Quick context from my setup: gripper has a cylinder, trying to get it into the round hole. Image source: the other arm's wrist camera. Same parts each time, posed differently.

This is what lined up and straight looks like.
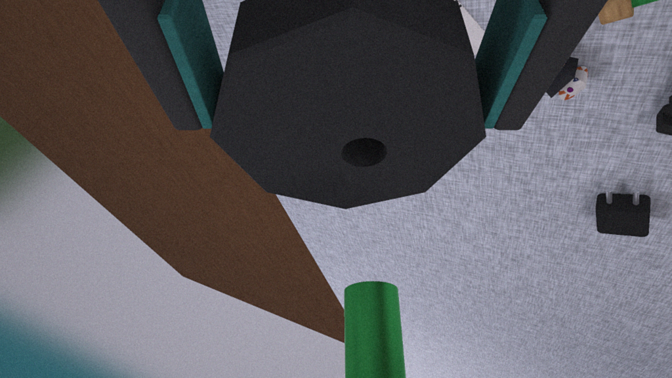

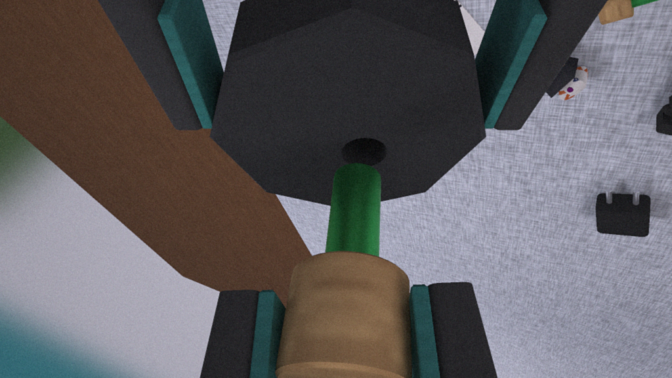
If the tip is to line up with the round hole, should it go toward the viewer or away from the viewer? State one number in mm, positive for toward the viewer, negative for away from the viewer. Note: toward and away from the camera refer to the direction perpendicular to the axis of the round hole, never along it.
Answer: -2.6
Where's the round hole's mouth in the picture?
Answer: [364, 153]
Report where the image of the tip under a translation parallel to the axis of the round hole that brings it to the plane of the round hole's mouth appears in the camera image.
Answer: [356, 145]
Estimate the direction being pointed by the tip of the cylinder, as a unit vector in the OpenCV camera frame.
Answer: [0.09, -0.78, 0.62]

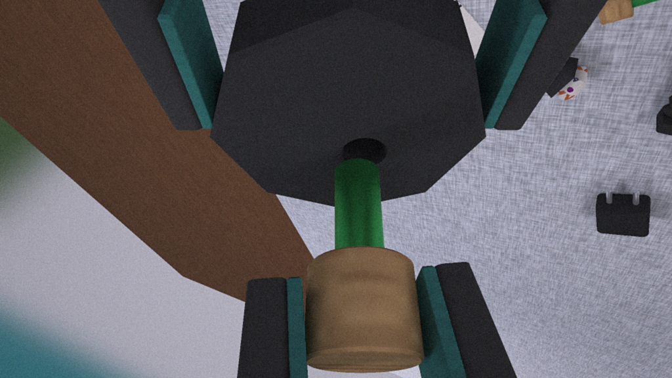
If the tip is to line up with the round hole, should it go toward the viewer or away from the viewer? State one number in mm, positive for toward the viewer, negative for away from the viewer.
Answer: +1.0
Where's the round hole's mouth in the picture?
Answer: [364, 153]
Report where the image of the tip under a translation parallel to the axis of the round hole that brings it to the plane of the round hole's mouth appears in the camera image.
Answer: [356, 156]
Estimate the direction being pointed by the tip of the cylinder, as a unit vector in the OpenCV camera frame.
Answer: [0.00, -0.83, 0.56]

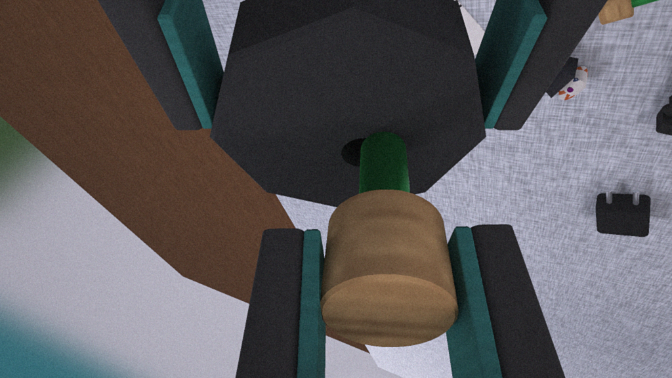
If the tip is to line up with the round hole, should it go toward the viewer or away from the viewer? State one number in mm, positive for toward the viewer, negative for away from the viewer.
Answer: -2.3
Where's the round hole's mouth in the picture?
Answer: [364, 153]
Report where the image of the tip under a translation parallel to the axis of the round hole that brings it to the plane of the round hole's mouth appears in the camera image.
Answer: [382, 144]
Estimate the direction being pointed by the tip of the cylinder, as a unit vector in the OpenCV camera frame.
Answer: [0.07, -0.69, 0.72]

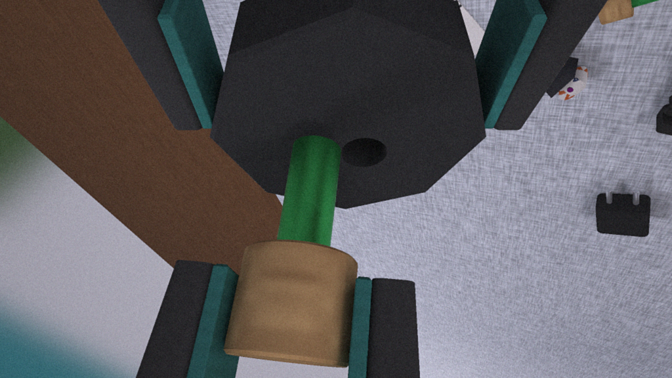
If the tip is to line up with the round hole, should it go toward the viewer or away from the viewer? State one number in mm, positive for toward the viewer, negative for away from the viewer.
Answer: -7.5
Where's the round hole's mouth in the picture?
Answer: [364, 153]
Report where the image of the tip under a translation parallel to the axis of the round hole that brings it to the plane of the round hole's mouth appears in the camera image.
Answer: [317, 129]
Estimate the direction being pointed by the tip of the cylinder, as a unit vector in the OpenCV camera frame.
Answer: [0.10, -0.90, 0.43]

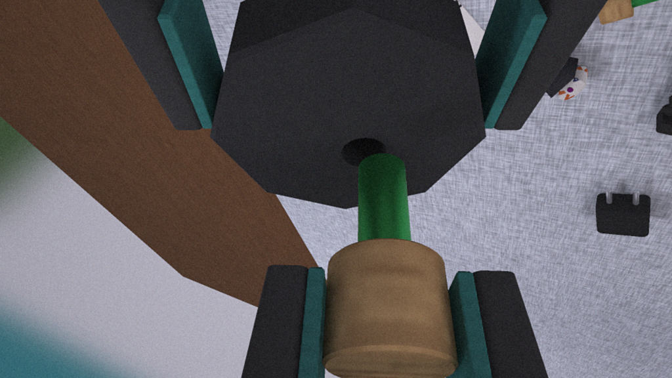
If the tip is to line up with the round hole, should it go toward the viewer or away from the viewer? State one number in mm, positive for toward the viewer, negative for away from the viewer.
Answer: -2.3
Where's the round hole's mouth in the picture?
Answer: [364, 153]
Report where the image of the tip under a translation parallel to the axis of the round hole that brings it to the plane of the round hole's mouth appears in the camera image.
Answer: [379, 144]
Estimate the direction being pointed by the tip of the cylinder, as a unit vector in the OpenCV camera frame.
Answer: [0.04, -0.79, 0.62]
